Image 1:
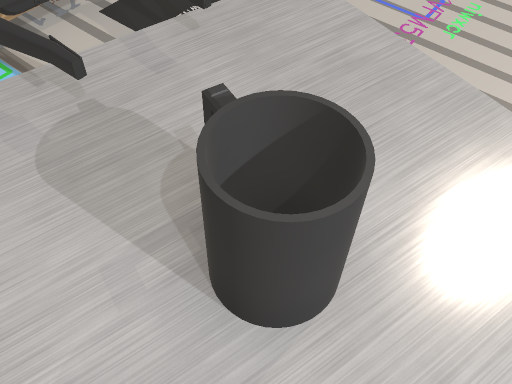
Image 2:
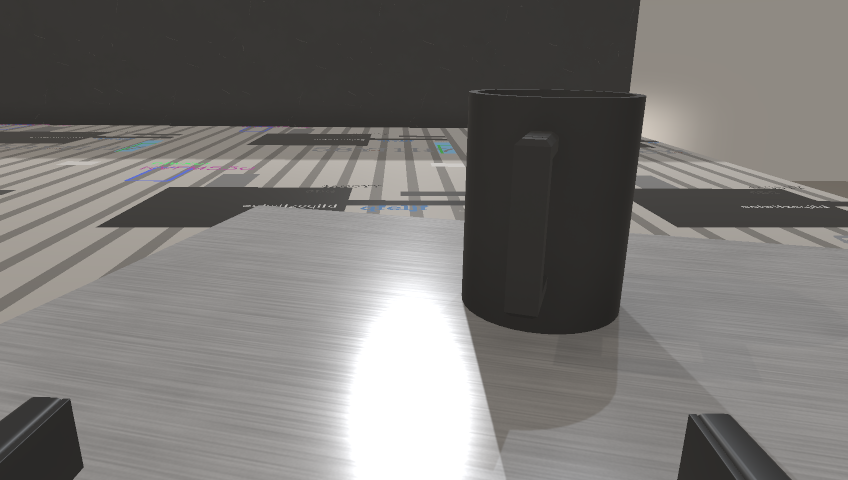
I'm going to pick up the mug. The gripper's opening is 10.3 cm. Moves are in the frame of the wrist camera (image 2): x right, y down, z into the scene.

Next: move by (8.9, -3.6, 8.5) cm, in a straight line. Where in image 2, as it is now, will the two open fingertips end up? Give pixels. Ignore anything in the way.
(516, 231) and (839, 238)

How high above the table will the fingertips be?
5.3 cm

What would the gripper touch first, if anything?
Nothing
